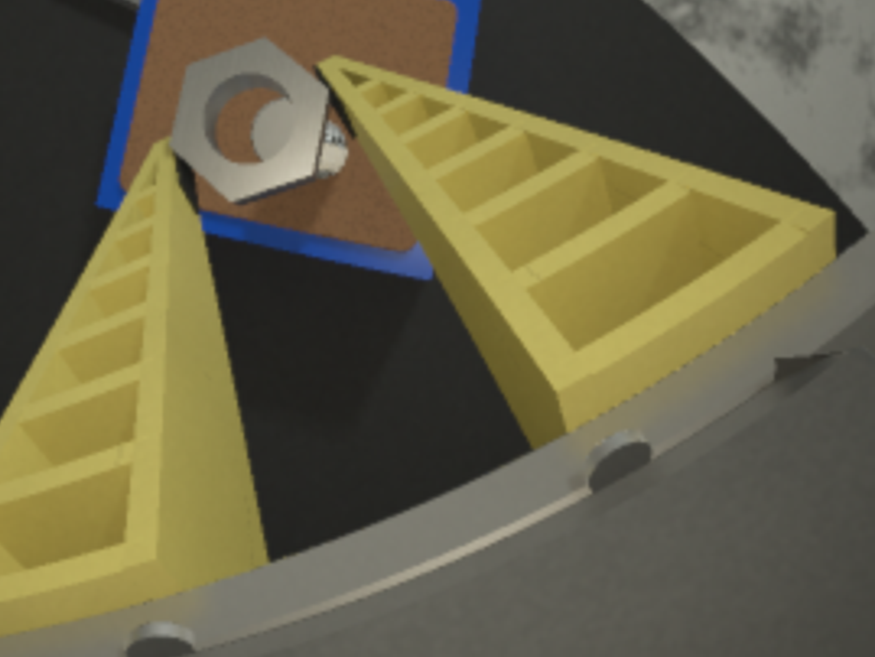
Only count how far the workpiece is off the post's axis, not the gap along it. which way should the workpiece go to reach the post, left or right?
right

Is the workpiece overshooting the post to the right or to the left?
left

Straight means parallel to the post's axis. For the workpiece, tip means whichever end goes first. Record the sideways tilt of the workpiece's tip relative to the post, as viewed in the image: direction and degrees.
Left, 6°
